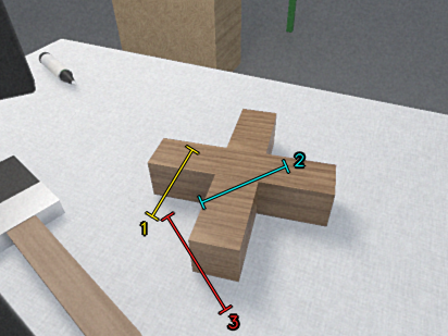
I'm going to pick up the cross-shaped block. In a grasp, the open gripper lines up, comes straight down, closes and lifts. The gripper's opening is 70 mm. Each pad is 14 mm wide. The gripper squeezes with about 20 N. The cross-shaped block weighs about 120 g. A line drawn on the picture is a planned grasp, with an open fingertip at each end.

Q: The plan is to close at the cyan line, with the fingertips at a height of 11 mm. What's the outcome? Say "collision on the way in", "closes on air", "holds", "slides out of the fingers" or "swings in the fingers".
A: holds
